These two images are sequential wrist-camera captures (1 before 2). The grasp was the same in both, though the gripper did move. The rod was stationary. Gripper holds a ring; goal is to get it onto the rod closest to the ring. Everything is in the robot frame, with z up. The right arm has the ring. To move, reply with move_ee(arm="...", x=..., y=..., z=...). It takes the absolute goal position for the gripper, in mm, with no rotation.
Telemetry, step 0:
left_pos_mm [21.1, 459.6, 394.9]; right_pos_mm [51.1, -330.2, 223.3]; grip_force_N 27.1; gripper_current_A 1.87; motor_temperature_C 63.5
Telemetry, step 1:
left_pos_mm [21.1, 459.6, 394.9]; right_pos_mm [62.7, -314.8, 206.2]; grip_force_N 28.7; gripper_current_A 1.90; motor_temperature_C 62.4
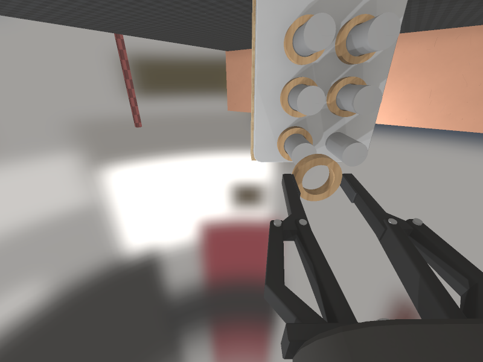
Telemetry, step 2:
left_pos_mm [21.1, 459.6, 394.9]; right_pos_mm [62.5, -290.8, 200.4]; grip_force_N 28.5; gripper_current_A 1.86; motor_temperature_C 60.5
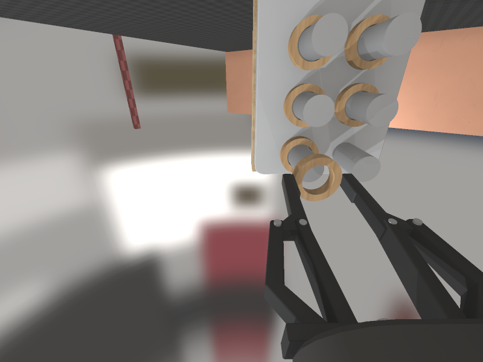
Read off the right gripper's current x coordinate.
62.5 mm
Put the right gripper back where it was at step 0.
move_ee(arm="right", x=51.1, y=-330.2, z=223.3)
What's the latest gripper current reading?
1.86 A
